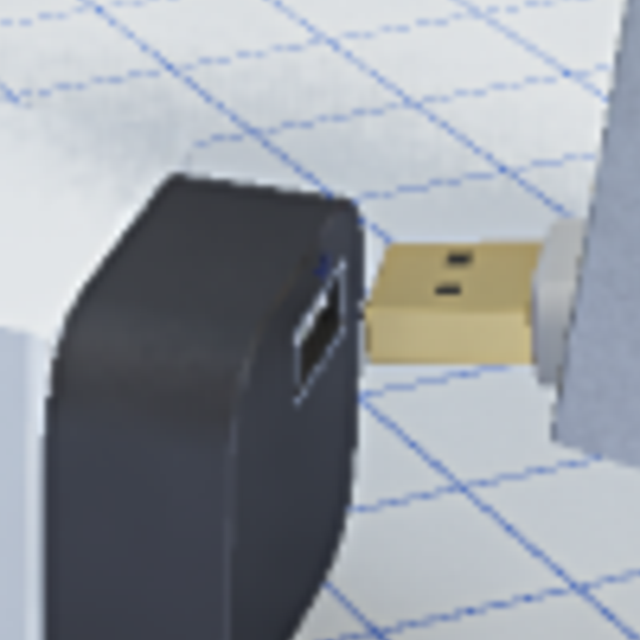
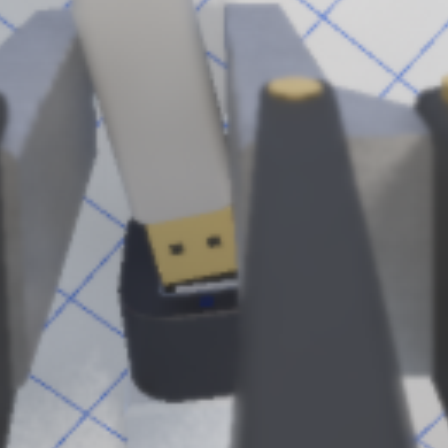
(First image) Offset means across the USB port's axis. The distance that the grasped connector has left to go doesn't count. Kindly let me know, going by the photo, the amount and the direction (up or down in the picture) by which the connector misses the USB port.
Up, 3 mm
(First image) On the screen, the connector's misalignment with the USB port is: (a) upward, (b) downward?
(a) upward
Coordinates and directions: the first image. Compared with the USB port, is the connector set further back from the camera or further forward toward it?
Further forward
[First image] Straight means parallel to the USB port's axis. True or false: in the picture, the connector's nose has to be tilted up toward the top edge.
True
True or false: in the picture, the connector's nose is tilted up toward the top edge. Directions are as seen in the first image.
False
